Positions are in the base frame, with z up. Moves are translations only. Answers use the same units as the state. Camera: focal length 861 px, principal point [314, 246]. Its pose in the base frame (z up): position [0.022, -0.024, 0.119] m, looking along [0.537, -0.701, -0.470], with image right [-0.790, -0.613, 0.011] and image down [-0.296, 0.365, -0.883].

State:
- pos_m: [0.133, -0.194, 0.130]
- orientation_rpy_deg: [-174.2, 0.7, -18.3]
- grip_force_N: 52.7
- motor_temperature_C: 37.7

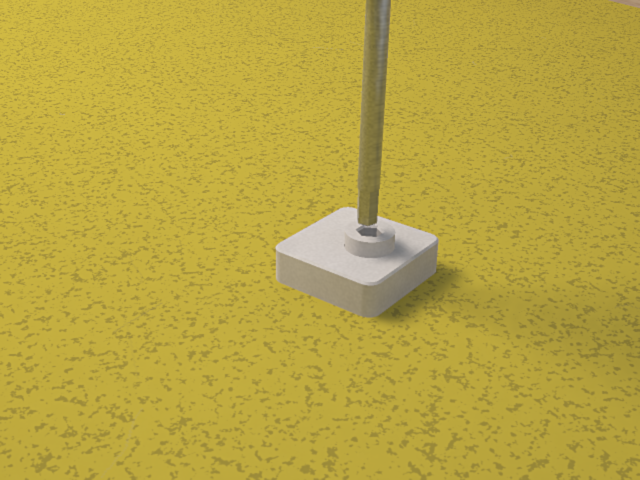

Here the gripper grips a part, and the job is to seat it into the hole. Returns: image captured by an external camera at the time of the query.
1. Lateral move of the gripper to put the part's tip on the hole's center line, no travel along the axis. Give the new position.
[0.133, -0.196, 0.130]

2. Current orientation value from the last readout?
[-174.2, 0.7, -18.3]
